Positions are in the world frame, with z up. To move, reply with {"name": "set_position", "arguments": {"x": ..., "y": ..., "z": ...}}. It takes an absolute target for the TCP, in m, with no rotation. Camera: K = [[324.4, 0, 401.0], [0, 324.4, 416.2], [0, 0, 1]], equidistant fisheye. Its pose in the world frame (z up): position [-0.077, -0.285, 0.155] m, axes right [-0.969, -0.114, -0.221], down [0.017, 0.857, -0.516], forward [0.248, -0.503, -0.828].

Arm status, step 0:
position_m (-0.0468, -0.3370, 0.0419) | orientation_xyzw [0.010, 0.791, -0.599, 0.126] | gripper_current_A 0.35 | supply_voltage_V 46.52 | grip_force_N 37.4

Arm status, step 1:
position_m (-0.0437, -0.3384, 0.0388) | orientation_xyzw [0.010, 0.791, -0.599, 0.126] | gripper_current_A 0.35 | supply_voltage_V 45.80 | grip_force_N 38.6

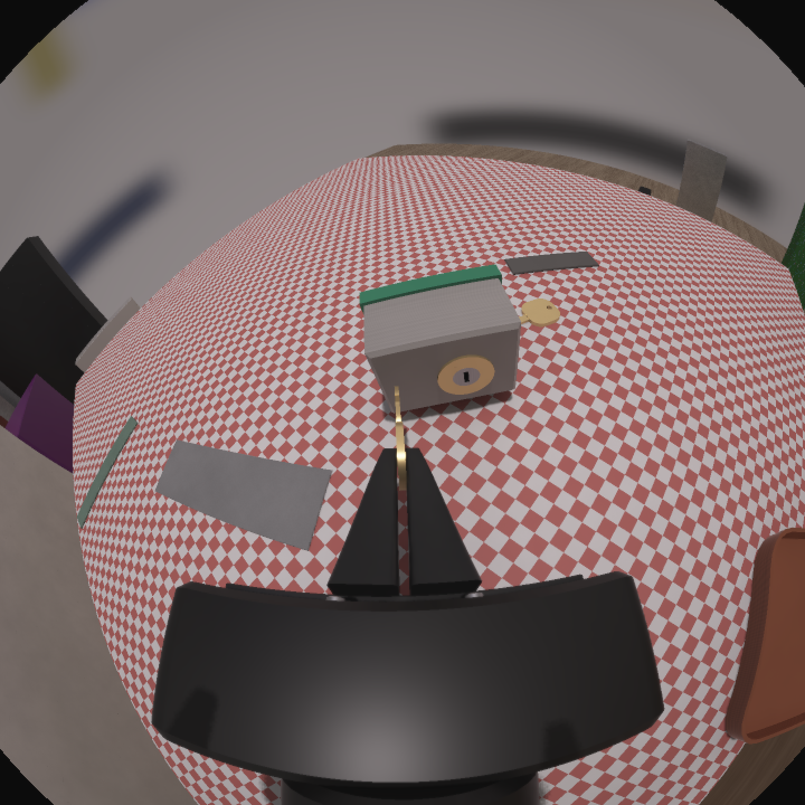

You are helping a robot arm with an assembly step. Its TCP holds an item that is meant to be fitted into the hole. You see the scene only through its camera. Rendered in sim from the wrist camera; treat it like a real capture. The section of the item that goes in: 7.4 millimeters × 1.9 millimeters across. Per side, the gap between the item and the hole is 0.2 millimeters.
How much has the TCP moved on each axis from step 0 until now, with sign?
(0.0031, -0.0014, -0.0031)
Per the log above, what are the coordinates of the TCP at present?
(-0.0437, -0.3384, 0.0388)
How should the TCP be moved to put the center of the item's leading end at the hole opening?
{"name": "set_position", "arguments": {"x": -0.0750, "y": -0.3496, "z": 0.0304}}
